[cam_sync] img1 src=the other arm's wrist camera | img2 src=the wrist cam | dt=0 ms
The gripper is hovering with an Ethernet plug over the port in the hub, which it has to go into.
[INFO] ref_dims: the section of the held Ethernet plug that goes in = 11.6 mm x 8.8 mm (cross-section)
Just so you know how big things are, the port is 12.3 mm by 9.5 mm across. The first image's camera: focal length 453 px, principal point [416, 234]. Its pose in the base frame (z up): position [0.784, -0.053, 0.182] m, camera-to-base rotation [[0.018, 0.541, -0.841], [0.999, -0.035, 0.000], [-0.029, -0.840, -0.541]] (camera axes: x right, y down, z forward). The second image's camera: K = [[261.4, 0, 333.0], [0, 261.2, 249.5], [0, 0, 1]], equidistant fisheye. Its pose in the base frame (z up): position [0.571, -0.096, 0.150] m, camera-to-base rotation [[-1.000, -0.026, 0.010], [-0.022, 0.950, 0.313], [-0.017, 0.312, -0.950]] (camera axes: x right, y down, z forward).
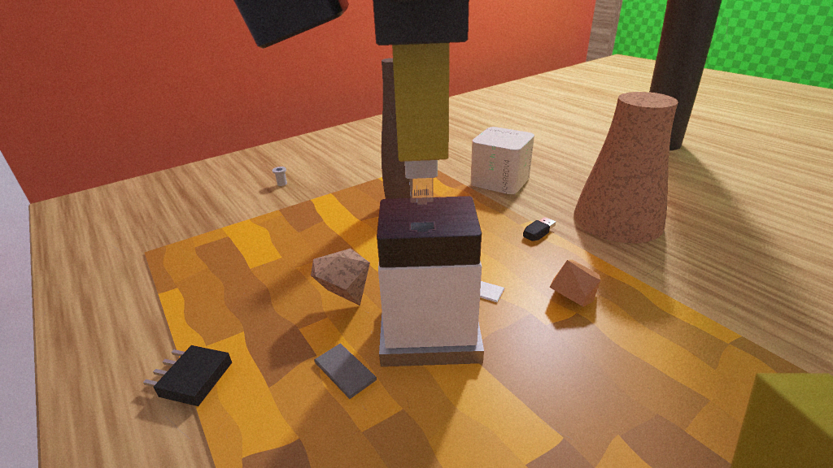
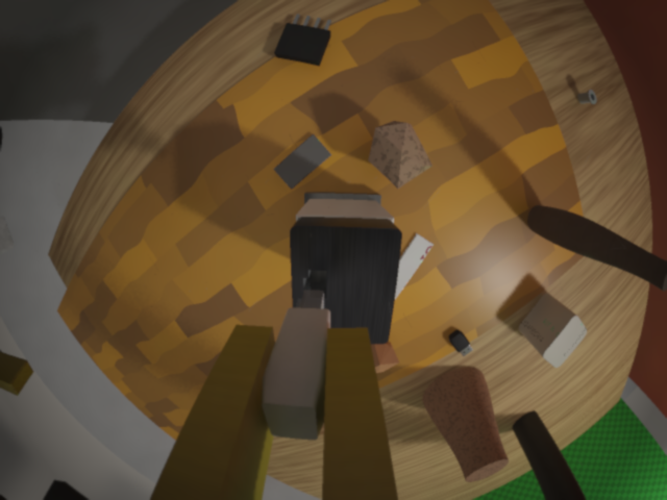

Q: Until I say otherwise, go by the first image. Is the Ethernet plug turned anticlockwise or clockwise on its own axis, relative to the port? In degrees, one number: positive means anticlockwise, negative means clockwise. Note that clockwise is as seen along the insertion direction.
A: 1.3
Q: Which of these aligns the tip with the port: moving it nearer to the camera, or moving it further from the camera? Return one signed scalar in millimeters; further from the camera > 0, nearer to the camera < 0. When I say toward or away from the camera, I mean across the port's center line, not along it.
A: -0.1
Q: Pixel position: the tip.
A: [421, 199]
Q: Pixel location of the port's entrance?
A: [422, 226]
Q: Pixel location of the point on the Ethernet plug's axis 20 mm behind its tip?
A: [420, 163]
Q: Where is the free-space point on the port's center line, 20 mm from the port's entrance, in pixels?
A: [421, 192]
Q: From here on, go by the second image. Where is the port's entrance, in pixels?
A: [317, 284]
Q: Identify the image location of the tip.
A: [314, 304]
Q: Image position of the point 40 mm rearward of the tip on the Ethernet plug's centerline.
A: [297, 392]
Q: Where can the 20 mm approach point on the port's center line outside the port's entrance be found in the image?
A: [313, 310]
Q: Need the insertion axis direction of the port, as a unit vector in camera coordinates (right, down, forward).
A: [0.02, -0.31, 0.95]
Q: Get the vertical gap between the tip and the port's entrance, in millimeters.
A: 16.1 mm
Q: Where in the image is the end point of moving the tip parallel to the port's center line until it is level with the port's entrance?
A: [317, 284]
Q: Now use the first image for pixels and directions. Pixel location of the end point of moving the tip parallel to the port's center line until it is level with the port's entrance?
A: [422, 226]
